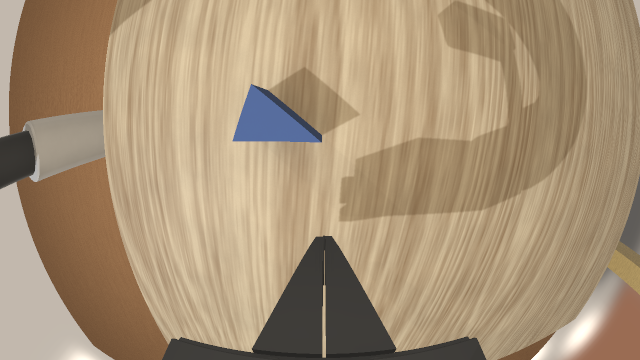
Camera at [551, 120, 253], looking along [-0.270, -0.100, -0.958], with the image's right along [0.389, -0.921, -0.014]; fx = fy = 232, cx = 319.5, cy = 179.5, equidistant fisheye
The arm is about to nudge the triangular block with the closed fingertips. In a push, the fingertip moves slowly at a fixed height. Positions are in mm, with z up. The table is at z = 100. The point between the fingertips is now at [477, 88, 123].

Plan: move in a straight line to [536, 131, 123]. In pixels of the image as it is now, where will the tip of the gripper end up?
[295, 129]

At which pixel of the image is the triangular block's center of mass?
[274, 120]

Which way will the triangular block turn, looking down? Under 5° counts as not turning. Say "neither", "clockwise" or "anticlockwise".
anticlockwise

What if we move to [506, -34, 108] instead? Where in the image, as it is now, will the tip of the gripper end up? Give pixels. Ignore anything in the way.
[467, 245]

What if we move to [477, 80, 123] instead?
[335, 245]

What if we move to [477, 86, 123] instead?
[327, 242]
